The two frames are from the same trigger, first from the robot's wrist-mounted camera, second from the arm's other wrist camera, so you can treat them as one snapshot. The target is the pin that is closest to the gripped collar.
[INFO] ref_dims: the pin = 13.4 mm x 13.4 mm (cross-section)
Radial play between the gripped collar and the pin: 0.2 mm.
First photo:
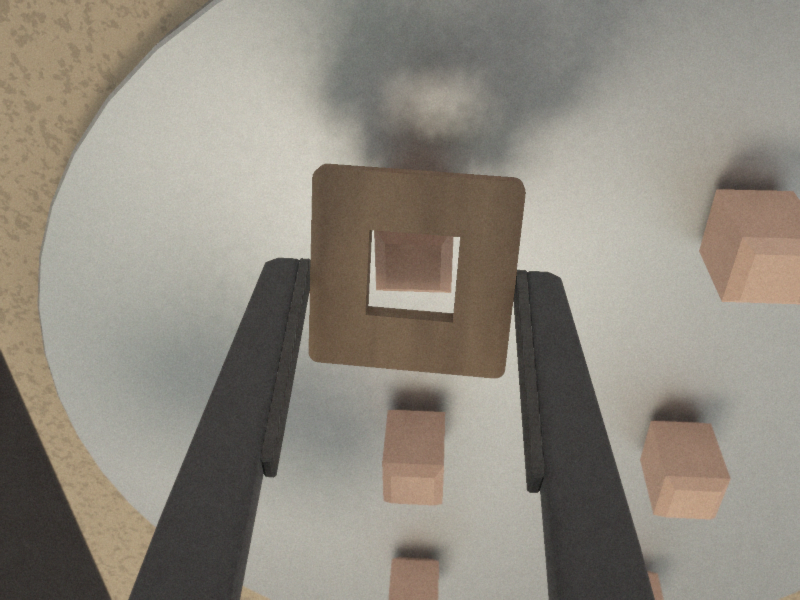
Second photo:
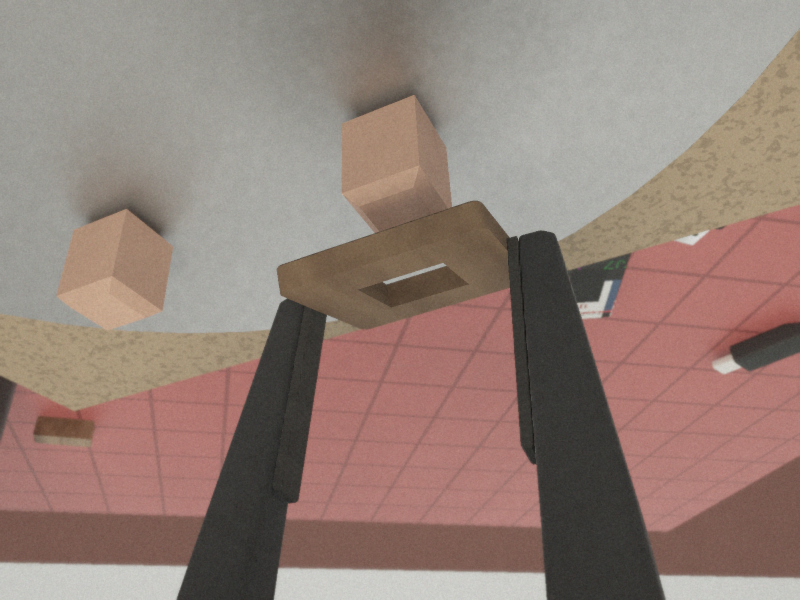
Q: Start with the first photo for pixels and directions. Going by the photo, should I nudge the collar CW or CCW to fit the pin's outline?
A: Nudge it 2° CCW.

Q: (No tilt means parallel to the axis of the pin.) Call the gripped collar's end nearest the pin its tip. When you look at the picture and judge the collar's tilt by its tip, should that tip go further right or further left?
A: The tip should go further left.

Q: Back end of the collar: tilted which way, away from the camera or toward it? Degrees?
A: Toward the camera, 18°

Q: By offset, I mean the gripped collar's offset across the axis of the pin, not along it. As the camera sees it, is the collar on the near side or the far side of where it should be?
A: the near side

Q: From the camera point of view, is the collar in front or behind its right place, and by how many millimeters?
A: In front, 4.4 mm

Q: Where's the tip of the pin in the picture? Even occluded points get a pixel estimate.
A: (413, 267)

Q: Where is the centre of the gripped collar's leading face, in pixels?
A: (413, 269)

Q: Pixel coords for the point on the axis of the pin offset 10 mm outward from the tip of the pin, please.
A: (409, 303)

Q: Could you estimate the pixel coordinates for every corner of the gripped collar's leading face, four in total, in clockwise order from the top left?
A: (317, 162), (525, 177), (503, 368), (313, 351)

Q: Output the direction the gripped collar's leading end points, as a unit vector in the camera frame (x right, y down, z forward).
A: [0.09, -0.32, 0.94]

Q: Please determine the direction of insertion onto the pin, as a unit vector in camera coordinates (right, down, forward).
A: [0.07, -0.60, 0.79]

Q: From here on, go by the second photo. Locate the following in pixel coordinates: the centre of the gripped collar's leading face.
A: (410, 262)

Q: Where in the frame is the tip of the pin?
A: (399, 214)

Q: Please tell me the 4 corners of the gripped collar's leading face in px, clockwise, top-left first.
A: (271, 266), (478, 197), (527, 258), (360, 309)

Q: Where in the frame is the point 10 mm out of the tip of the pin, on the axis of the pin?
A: (401, 265)

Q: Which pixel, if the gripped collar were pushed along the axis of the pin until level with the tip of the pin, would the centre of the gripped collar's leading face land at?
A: (408, 230)

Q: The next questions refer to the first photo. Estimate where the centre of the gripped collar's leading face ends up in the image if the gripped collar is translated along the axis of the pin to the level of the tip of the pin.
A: (415, 246)

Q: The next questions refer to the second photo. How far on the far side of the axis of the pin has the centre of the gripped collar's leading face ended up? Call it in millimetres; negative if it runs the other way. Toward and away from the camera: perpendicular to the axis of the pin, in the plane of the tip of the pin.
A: 4.1

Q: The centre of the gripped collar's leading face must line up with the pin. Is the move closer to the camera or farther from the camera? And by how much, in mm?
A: 4.1 mm closer

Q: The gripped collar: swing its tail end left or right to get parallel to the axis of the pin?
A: left

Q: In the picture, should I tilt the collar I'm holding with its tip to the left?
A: No
